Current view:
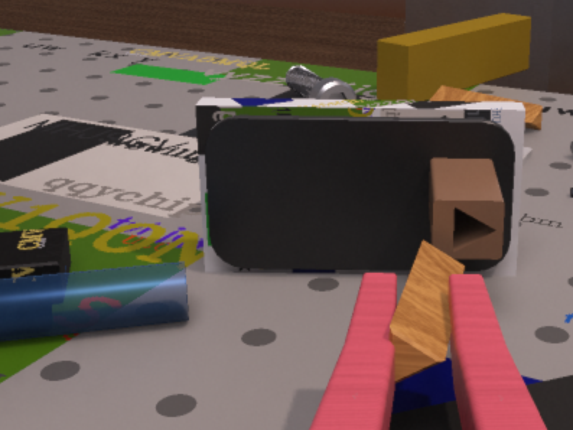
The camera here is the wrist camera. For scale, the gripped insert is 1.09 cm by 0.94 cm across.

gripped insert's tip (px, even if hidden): (436, 263)
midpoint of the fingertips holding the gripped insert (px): (422, 296)
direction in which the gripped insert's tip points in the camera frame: [0.13, -0.19, 0.97]
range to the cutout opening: 20.8 cm
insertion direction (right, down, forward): [0.00, -0.31, 0.95]
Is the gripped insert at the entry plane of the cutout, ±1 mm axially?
no
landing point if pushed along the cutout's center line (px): (435, 252)
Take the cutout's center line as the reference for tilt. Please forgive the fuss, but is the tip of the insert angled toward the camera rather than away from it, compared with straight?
No
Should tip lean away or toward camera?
toward
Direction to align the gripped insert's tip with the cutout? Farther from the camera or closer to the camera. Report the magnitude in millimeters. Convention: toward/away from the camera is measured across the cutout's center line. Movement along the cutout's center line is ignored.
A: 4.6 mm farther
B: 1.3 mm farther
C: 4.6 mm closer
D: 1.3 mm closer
C
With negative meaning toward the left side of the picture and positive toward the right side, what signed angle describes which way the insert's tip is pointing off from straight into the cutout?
+6°
